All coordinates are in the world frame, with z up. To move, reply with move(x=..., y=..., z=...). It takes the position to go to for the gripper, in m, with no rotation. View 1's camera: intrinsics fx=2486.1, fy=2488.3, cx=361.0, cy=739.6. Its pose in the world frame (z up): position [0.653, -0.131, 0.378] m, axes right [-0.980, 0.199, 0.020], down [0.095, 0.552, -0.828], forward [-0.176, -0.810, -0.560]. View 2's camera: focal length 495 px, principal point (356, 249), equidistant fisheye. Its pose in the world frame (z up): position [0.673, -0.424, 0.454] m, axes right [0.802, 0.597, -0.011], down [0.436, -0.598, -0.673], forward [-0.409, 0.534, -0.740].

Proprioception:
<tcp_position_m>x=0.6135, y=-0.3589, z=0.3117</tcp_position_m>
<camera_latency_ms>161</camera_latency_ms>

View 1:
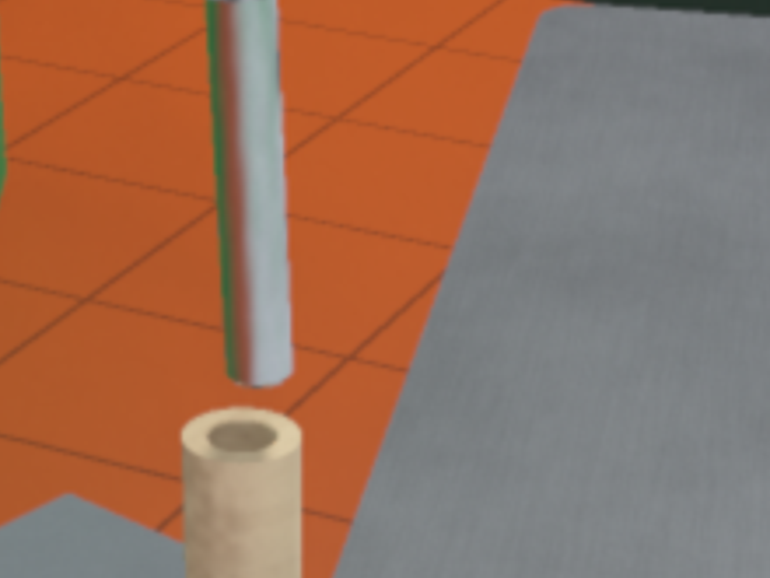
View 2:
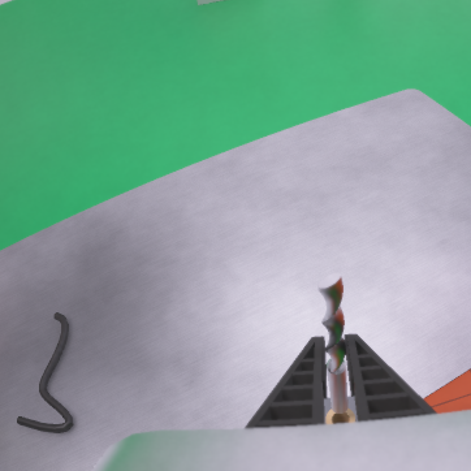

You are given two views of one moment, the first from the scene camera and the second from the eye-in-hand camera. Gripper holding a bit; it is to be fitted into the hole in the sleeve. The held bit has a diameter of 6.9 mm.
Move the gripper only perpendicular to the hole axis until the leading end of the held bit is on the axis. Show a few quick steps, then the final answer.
Now at x=0.6135, y=-0.3589, z=0.3117
Move by x=0.0016, y=-0.0019, z=0.0000
x: 0.6135 + 0.0016 = 0.6151
y: -0.3589 - 0.0019 = -0.3608
z: 0.3117 + 0.0000 = 0.3117
Answer: move(x=0.6151, y=-0.3608, z=0.3117)
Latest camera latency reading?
161 ms
